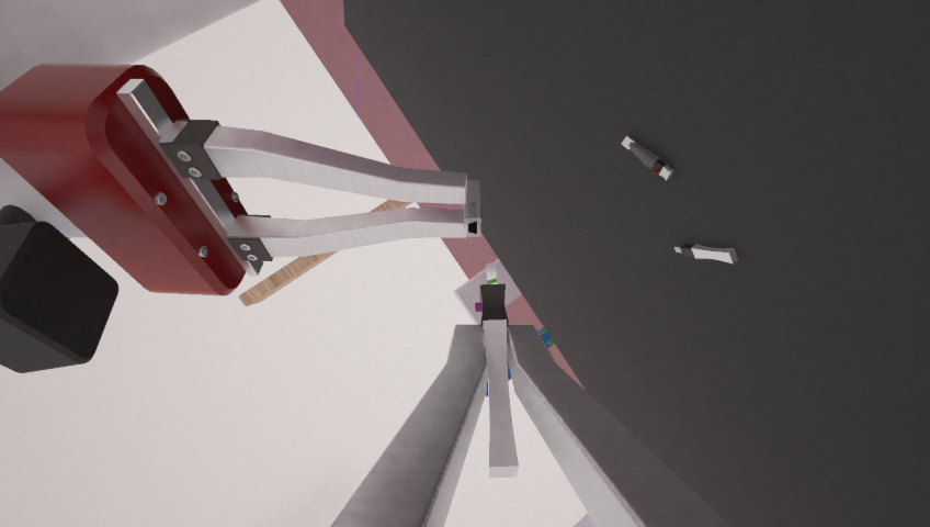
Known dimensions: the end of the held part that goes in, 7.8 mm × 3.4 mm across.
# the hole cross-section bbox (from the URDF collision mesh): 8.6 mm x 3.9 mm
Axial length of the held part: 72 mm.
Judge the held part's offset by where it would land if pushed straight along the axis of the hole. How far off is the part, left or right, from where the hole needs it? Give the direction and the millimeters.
6.7 mm right
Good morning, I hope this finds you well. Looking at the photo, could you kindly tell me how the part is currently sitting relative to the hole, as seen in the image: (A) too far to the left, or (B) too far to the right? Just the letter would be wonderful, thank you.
B
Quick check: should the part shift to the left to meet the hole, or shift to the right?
It should shift to the left.
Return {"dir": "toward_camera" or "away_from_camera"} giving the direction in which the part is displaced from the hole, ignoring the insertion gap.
{"dir": "toward_camera"}
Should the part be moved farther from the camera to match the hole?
Yes
